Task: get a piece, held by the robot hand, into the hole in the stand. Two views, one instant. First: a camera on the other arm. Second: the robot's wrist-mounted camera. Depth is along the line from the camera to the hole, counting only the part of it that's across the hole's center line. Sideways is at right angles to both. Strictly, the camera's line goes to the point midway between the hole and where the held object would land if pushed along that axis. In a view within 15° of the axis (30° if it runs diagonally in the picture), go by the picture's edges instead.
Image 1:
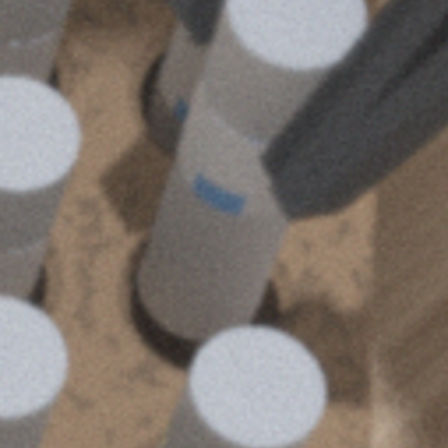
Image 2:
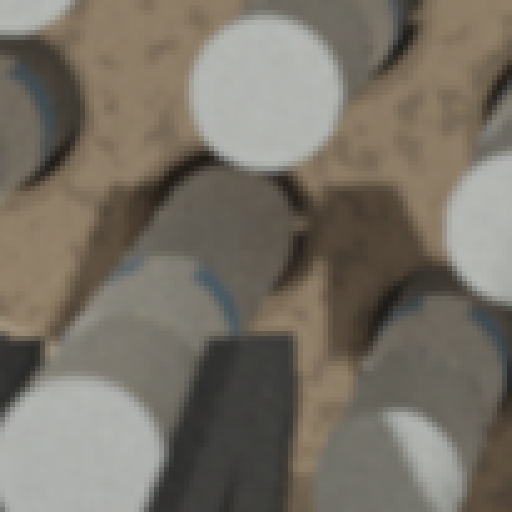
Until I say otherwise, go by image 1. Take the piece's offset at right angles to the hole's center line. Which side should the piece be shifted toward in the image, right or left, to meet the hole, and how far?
Right, 0.9 mm
